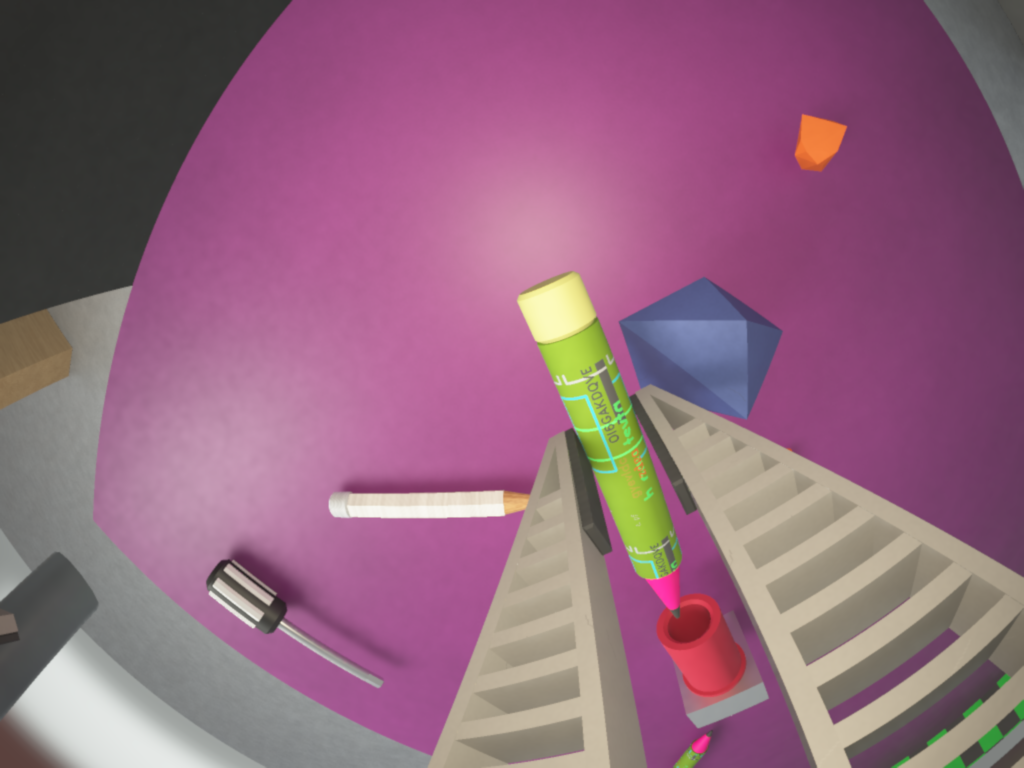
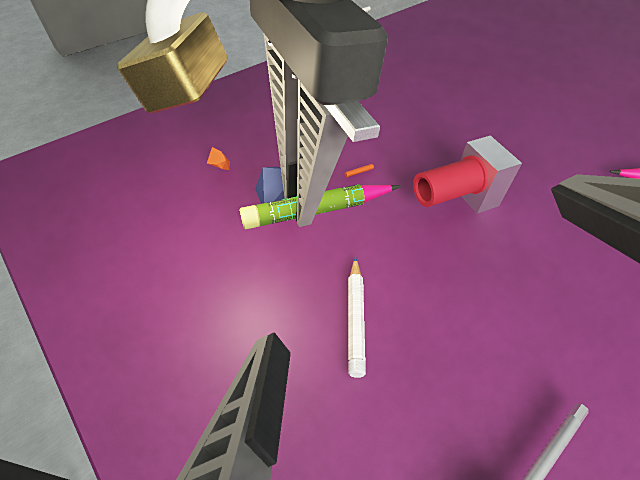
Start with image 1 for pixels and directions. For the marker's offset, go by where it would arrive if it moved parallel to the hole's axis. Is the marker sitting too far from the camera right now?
No
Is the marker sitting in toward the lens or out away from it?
in
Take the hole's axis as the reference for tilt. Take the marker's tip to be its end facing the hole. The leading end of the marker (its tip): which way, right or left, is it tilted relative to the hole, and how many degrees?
Left, 7°
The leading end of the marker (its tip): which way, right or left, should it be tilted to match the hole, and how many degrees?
Right, 7°
